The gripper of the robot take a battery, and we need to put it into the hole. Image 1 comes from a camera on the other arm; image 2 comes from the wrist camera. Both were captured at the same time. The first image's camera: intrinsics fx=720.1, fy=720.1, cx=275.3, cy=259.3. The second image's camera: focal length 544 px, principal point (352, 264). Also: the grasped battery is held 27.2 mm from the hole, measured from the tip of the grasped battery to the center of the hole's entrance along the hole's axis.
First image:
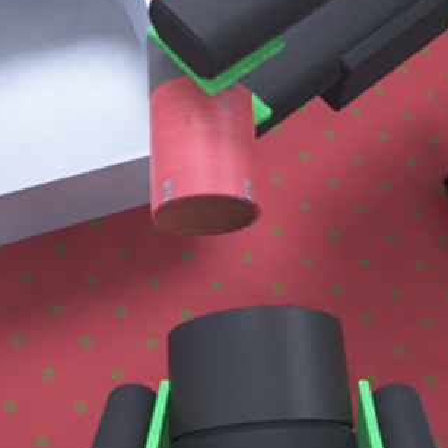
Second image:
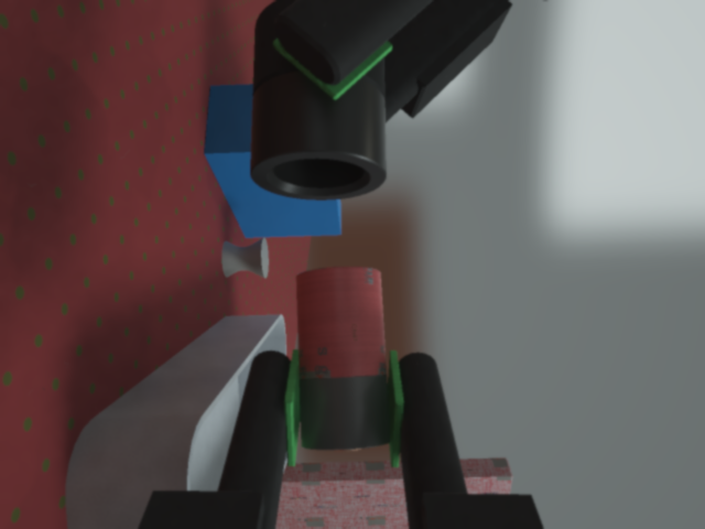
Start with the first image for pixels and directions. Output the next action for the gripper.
Swing the battery's tail end 3 degrees further from the camera, pivoting on its tip. Shift the battery 9.4 mm to the right and 6.5 mm further from the camera. Then push it straight in.
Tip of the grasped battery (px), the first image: (207, 217)
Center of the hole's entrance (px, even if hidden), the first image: (254, 332)
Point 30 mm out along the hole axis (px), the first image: (246, 215)
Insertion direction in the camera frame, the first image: [0.08, 0.93, -0.36]
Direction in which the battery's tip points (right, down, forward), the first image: [0.08, 0.94, -0.32]
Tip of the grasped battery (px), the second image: (338, 274)
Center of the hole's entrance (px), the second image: (318, 179)
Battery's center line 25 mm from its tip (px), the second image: (342, 356)
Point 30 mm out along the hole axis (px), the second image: (318, 277)
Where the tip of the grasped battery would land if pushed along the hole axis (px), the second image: (338, 190)
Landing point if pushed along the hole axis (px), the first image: (213, 327)

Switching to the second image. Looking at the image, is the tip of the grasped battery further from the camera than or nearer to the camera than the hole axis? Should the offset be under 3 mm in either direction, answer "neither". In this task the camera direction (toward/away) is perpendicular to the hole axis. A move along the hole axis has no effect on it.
Further
